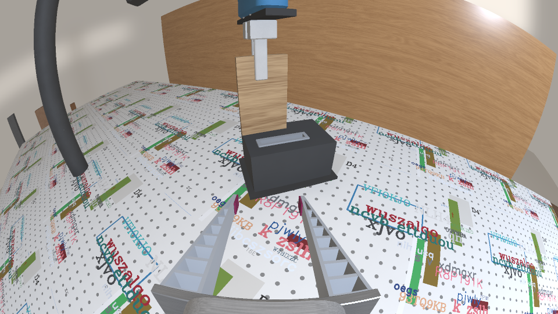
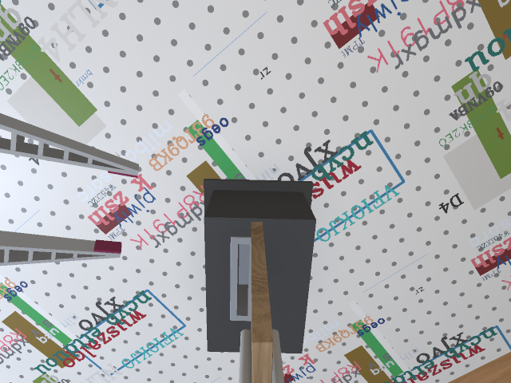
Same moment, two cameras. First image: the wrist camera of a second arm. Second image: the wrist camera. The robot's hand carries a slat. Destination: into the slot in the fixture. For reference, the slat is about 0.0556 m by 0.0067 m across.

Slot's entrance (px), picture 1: (283, 138)
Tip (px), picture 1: (264, 130)
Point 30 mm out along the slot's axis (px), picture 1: (283, 116)
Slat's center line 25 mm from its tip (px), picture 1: (263, 111)
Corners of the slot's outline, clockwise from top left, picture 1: (260, 140), (302, 133), (305, 136), (261, 143)
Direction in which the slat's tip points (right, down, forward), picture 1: [0.00, 0.81, 0.58]
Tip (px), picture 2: (256, 262)
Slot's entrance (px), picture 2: (243, 281)
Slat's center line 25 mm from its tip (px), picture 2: (257, 287)
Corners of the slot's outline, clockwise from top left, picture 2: (237, 244), (250, 244), (247, 315), (236, 315)
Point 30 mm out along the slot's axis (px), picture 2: (242, 312)
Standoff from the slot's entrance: 10.6 mm
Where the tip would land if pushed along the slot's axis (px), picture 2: (256, 253)
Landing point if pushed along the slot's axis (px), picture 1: (264, 138)
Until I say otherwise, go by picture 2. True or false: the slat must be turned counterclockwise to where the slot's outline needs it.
False
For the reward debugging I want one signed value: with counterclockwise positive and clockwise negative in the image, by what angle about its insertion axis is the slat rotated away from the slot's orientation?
2°
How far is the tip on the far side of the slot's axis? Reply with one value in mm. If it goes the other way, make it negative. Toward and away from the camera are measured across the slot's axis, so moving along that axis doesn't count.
-21.4
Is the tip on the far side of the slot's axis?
No
